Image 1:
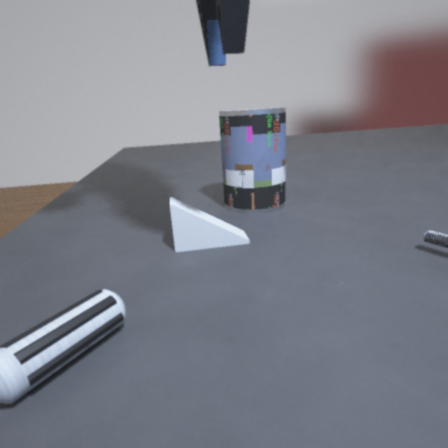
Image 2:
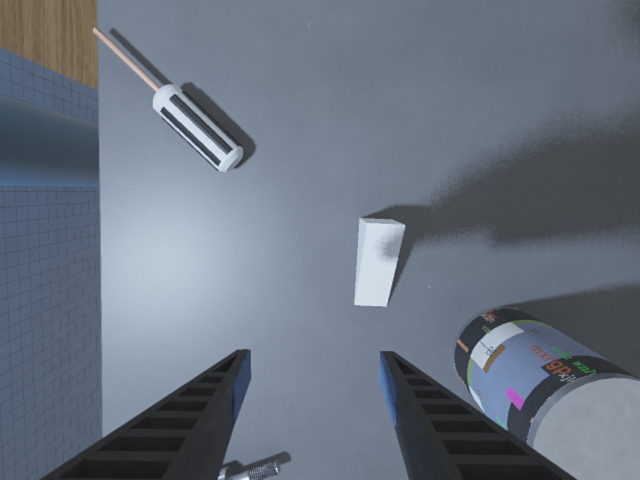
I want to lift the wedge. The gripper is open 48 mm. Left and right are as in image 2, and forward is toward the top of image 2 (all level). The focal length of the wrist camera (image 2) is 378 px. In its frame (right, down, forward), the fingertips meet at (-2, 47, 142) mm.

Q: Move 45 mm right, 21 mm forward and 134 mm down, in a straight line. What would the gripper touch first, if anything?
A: Nothing
